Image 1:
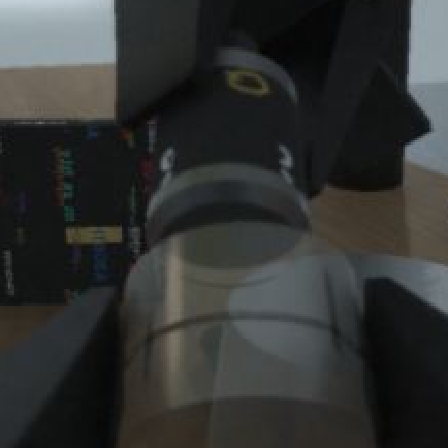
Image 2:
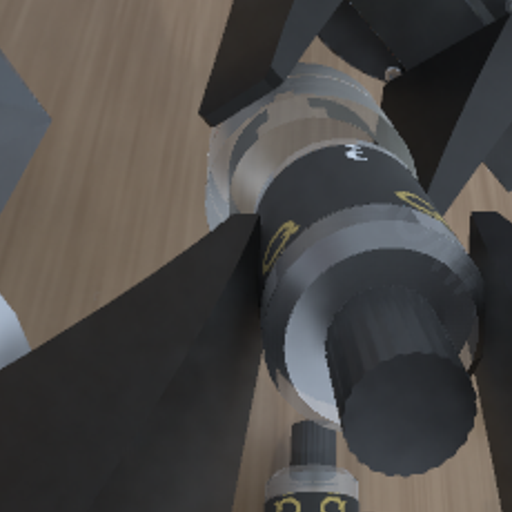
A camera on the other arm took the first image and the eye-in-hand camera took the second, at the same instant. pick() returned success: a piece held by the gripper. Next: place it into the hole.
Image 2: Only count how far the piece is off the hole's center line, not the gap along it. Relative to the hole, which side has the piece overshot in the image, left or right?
Right

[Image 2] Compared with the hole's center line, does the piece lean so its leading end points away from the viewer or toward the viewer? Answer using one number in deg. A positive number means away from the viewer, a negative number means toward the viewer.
1
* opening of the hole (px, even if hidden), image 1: [241, 297]
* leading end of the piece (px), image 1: [228, 247]
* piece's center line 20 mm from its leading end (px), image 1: [228, 148]
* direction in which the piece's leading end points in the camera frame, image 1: [0.04, 0.72, -0.70]
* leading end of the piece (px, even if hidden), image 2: [337, 216]
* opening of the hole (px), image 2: [314, 198]
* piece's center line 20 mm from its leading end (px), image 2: [361, 282]
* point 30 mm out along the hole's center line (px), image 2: [343, 298]
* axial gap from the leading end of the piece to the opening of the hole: 7 mm
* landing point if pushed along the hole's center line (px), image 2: [331, 197]
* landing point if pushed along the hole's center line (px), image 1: [229, 289]

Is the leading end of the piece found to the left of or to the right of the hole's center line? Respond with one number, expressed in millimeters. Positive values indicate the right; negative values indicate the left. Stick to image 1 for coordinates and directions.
-2

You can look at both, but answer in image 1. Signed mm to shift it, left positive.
-2 mm

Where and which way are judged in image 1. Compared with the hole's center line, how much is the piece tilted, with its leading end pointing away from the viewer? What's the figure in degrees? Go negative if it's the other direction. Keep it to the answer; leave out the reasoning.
1
